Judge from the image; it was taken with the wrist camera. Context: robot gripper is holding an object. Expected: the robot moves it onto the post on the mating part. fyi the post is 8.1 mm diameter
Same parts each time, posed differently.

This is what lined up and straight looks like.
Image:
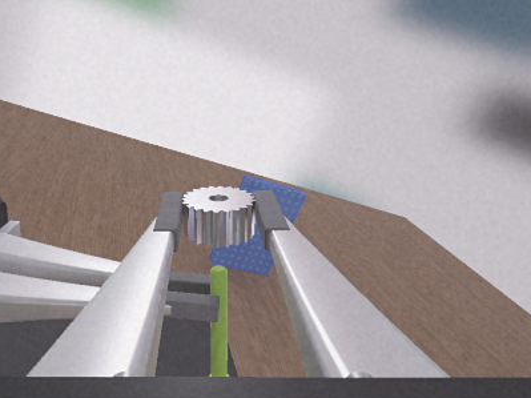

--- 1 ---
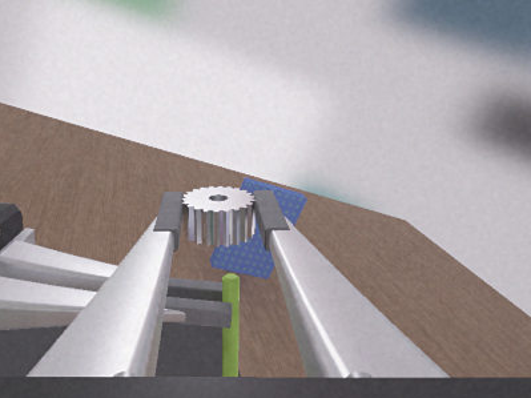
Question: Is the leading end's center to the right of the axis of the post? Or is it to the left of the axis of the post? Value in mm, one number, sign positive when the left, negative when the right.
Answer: 5.6
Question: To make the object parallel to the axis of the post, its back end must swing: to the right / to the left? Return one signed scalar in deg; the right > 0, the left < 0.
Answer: 0
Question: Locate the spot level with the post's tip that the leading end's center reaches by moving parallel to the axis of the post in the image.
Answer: (218, 281)

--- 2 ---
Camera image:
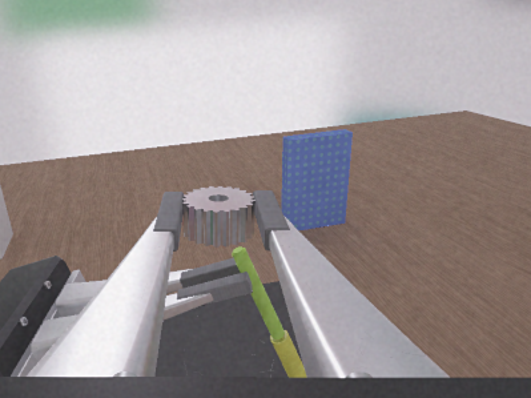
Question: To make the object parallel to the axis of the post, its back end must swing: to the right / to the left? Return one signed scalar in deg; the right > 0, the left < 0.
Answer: -23
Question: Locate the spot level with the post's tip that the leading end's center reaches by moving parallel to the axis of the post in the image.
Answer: (244, 283)

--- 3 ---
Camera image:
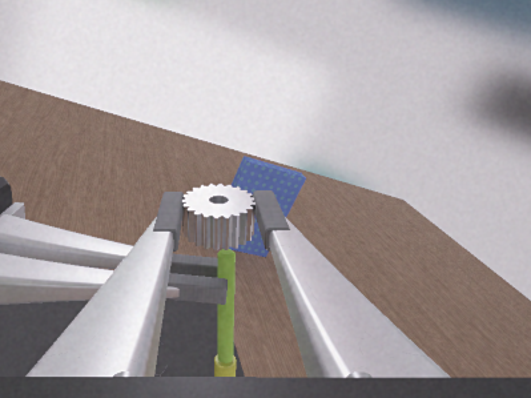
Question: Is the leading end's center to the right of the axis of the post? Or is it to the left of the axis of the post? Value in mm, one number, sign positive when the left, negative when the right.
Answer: 3.8
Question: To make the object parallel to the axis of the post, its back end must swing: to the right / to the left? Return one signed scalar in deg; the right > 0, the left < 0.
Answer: -1
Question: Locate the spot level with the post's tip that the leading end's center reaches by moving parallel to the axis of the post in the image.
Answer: (218, 251)

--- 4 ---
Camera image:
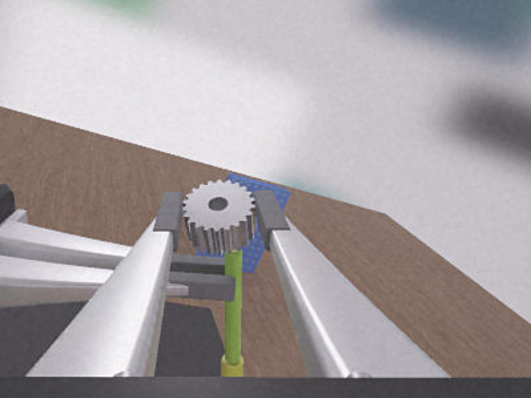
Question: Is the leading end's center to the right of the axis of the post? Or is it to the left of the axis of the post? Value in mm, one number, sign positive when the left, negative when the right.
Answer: 5.7
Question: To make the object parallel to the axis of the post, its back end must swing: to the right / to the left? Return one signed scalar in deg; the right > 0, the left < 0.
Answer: 4
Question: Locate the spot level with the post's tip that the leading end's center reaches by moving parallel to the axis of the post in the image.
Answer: (221, 250)

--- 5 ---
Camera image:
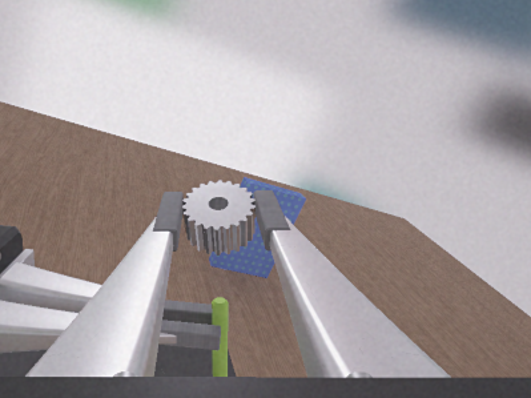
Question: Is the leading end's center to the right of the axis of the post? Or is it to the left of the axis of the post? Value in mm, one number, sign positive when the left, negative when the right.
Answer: -0.1
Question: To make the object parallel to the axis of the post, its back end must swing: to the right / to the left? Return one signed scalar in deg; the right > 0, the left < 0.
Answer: 3
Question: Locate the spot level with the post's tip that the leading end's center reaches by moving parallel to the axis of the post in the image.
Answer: (220, 307)

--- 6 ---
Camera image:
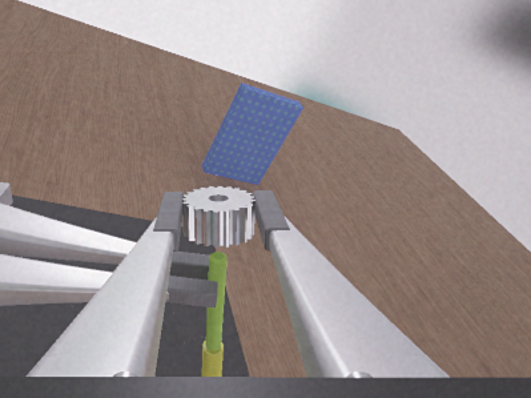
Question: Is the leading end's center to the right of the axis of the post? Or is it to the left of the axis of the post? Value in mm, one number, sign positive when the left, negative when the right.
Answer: 0.5
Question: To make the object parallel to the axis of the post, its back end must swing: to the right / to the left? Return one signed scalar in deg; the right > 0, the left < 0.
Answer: 3
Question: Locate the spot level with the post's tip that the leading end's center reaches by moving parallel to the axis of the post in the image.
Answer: (217, 249)

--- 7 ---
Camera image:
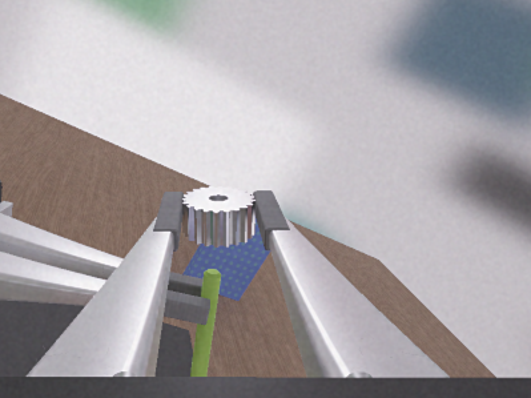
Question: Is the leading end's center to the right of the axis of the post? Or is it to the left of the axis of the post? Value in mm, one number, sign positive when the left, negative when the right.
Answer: 0.0
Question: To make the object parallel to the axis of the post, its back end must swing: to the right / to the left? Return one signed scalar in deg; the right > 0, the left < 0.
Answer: 7
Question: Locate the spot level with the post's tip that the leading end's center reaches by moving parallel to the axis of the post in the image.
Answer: (212, 271)
